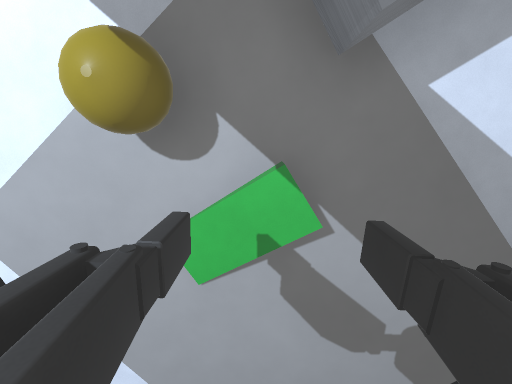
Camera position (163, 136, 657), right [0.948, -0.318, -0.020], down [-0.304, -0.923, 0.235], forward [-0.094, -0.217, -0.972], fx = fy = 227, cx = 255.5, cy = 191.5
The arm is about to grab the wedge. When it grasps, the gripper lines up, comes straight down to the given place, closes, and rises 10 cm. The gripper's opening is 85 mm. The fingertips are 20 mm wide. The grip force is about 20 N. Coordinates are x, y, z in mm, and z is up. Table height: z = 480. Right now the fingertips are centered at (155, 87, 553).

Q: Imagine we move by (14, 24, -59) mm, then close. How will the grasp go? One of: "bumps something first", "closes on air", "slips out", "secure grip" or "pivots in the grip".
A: slips out

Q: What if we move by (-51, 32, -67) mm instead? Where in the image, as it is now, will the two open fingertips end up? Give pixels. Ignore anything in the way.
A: (139, 180) and (249, 185)

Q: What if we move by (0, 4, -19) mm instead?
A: (197, 214) and (346, 220)
